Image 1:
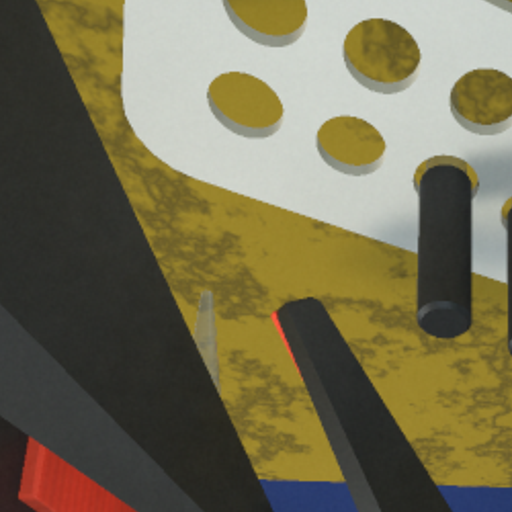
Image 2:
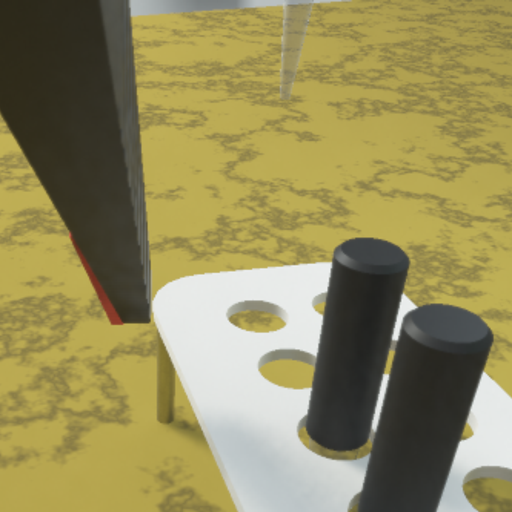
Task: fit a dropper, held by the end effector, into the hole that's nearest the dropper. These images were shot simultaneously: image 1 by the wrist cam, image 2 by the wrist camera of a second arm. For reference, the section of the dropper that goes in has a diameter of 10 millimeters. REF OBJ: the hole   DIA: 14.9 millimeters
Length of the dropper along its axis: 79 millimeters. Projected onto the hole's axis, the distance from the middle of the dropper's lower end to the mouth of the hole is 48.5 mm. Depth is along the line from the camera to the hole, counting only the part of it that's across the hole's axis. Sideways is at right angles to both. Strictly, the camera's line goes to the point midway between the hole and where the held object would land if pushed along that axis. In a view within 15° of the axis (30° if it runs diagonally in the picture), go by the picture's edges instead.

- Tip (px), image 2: (284,98)
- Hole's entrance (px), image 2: (257,315)
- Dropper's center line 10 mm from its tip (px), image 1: (204,340)
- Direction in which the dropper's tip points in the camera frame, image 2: [-0.08, 0.79, 0.60]
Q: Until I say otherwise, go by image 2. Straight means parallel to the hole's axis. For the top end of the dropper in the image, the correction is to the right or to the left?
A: left
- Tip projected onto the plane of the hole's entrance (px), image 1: (230,89)
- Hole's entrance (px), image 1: (246,106)
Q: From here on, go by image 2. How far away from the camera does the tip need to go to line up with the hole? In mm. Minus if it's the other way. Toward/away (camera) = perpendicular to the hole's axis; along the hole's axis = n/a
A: -4.1
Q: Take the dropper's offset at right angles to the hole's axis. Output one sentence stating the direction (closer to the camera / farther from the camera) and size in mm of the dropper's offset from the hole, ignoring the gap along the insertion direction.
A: The dropper is 4.1 mm farther from the camera.
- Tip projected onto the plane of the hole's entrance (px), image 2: (262,307)
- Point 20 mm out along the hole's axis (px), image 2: (265,237)
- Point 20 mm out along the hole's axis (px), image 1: (237,185)
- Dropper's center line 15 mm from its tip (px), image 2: (296,16)
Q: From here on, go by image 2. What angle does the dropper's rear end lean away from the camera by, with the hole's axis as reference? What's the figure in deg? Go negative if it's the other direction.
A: -2
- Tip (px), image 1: (207,294)
